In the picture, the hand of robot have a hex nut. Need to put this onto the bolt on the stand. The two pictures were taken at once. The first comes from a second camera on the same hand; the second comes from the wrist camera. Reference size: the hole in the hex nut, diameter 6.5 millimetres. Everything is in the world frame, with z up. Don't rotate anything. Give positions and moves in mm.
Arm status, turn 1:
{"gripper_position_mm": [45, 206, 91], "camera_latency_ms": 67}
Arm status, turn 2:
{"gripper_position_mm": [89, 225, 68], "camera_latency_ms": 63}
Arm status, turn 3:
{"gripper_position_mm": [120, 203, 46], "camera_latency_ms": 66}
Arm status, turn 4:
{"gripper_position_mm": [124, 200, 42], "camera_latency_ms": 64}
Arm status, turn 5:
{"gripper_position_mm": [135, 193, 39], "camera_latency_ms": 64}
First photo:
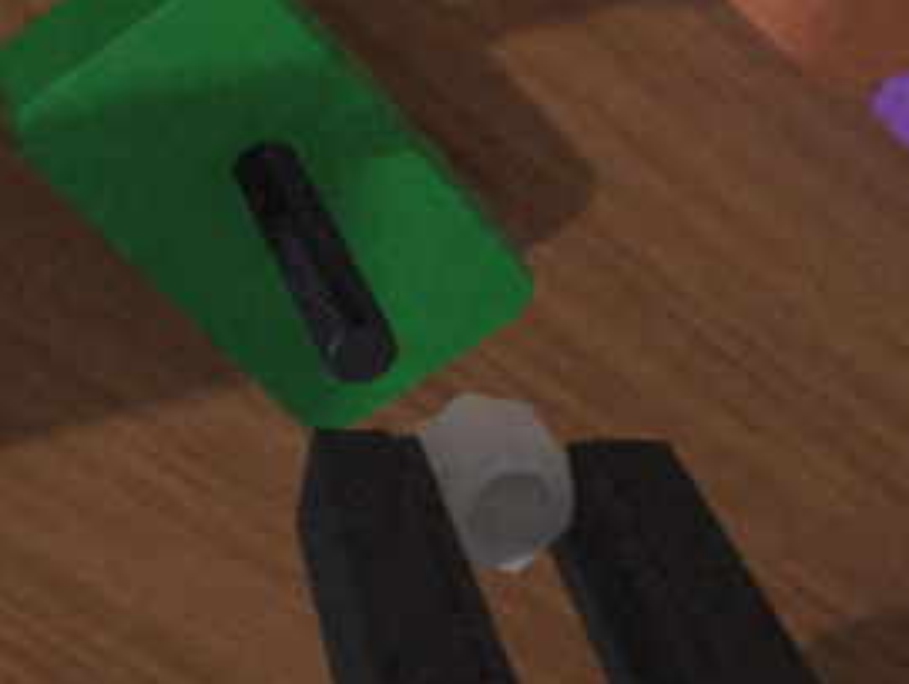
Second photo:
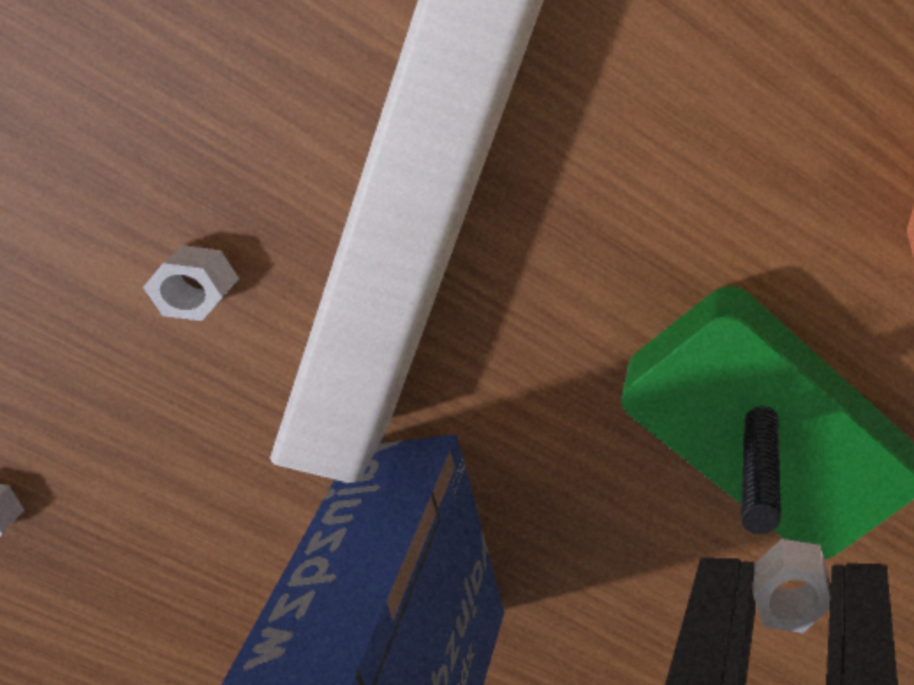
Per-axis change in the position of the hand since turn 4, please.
[11, -7, -3]
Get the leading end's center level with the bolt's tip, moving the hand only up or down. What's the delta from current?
[0, 0, -8]
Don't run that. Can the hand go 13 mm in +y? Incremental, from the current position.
[0, 13, 0]
